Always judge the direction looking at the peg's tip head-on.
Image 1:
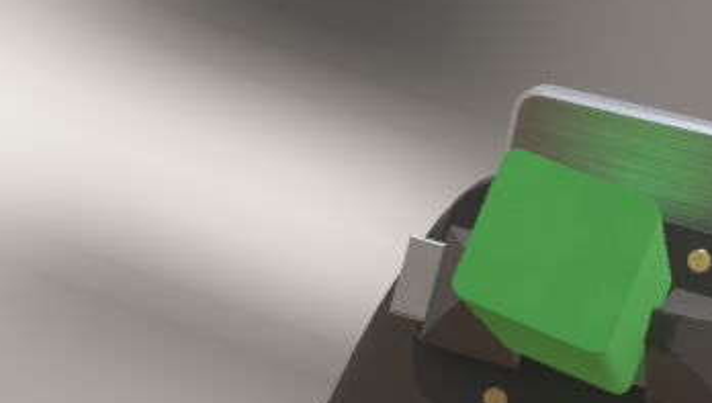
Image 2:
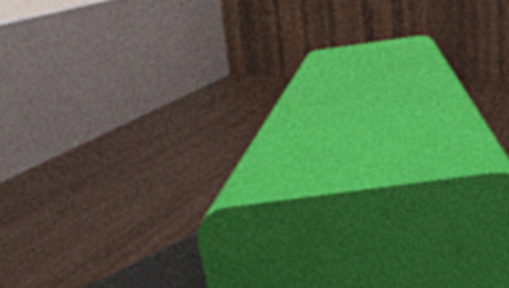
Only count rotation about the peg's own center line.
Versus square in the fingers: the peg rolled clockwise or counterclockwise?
clockwise
